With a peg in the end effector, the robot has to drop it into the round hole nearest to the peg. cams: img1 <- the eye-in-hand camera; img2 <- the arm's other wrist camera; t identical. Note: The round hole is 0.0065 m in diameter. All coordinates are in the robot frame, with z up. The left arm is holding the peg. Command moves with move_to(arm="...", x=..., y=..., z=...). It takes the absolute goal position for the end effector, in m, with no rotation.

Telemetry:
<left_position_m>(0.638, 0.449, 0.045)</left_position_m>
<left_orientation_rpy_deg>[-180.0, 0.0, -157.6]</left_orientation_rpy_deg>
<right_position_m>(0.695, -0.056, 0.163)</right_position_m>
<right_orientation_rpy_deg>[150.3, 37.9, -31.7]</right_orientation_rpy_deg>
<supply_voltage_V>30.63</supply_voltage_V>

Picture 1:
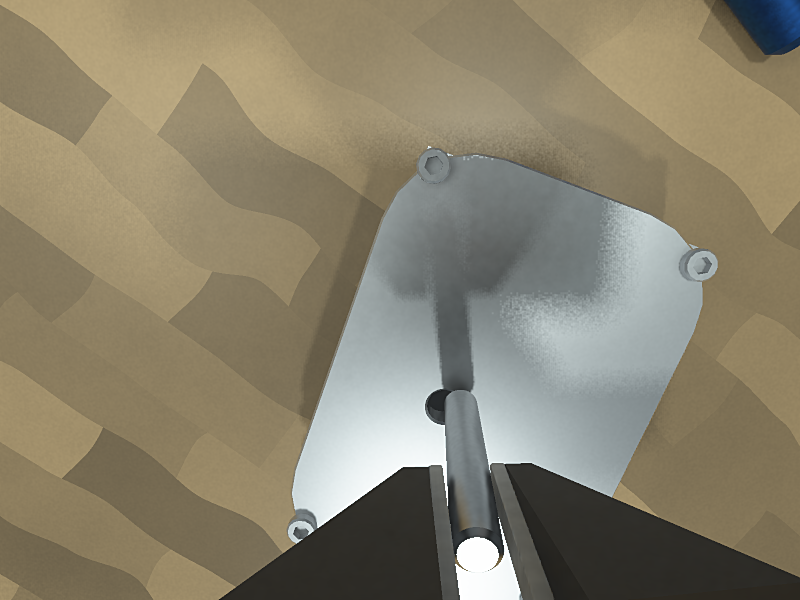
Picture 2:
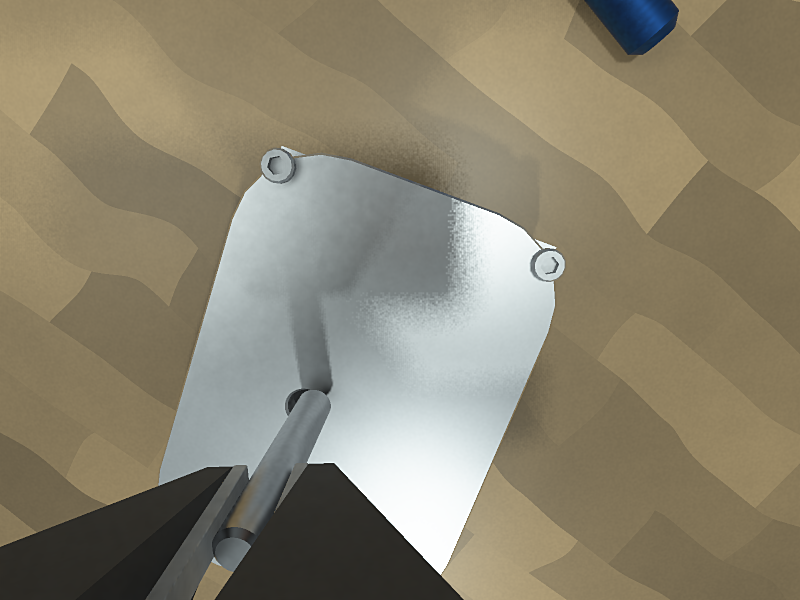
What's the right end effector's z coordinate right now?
0.163
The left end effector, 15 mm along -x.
move_to(arm="left", x=0.623, y=0.449, z=0.045)
